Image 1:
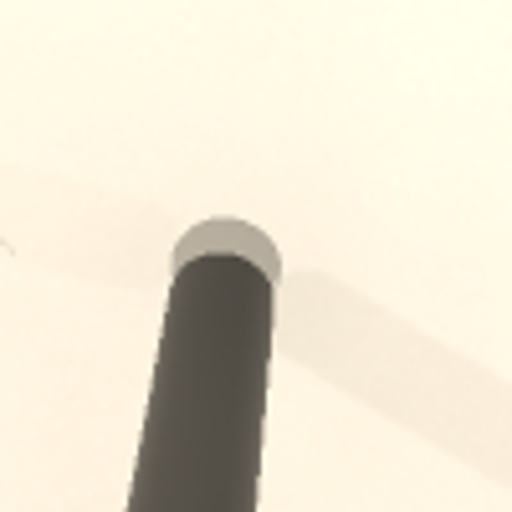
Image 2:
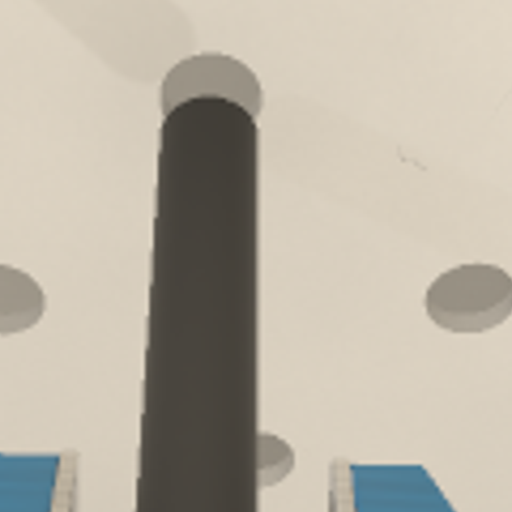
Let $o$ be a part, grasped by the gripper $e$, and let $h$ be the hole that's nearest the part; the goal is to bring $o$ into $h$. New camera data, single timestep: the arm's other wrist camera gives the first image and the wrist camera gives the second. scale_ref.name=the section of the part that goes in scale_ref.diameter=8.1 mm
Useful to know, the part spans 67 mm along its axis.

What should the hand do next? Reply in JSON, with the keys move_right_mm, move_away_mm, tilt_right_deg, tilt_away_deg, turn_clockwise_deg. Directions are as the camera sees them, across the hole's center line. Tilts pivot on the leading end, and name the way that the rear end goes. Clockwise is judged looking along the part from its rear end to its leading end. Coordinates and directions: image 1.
{"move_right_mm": 0.0, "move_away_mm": 0.0, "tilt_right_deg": 0, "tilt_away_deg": 0, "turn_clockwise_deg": 0}
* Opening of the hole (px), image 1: (226, 267)
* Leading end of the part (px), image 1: (221, 300)
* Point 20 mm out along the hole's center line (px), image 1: (206, 400)
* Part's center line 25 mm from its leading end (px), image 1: (195, 485)
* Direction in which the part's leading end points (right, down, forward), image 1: [0.10, -0.33, 0.94]
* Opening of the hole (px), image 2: (210, 98)
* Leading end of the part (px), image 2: (209, 138)
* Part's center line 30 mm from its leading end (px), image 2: (200, 395)
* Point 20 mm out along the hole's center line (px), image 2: (206, 252)
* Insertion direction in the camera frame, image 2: [0.02, -0.77, 0.64]
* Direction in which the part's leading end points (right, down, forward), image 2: [0.02, -0.77, 0.64]
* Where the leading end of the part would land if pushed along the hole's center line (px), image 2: (210, 98)
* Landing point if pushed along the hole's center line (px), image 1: (226, 267)
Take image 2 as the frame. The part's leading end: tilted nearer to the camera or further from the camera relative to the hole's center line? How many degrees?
0 degrees
